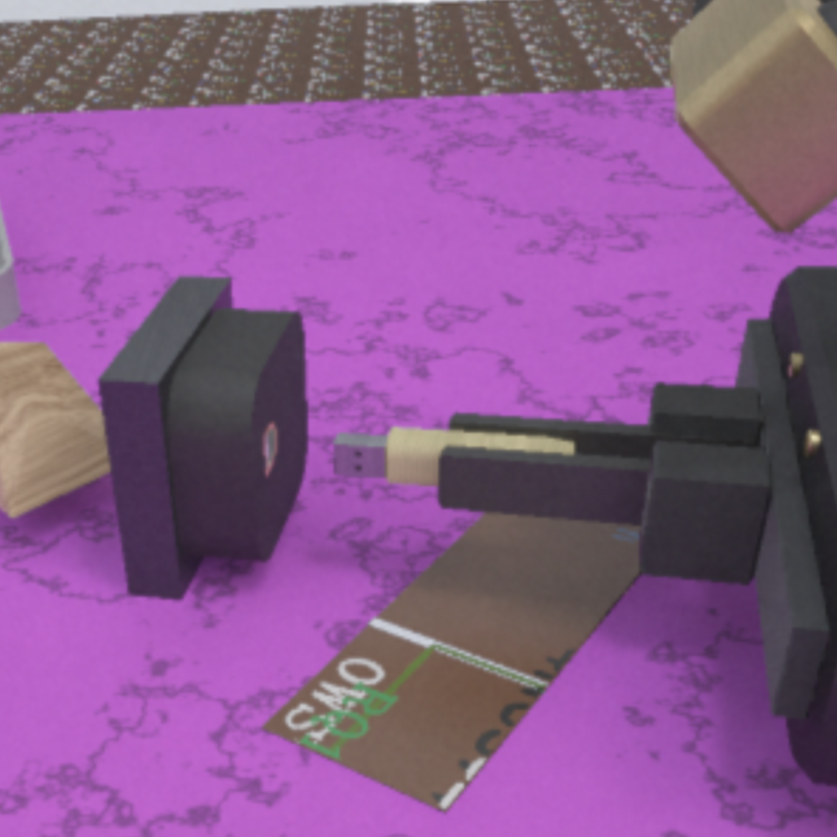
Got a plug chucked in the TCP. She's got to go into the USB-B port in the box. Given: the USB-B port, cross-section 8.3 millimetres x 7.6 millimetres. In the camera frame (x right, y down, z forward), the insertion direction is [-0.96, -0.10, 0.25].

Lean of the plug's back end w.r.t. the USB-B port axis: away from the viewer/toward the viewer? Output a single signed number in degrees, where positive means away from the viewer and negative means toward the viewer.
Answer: 0
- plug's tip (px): [336, 451]
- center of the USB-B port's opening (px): [270, 446]
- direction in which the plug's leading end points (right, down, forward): [-0.96, -0.10, 0.25]
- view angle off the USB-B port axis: 77°
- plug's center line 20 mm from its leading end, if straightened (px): [424, 457]
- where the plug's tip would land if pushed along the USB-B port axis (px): [270, 446]
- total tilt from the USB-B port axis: 0°
